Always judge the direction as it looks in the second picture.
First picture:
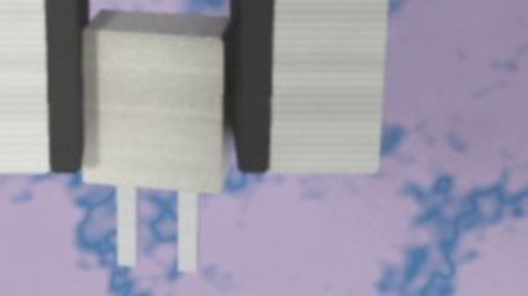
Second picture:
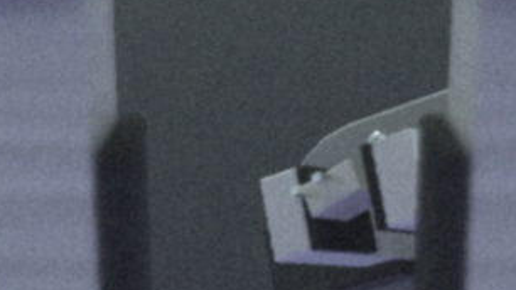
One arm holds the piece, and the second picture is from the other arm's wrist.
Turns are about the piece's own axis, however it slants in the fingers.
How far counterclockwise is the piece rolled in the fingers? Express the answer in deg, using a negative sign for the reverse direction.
11.2
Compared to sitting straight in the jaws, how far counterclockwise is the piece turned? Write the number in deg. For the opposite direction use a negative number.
11.2
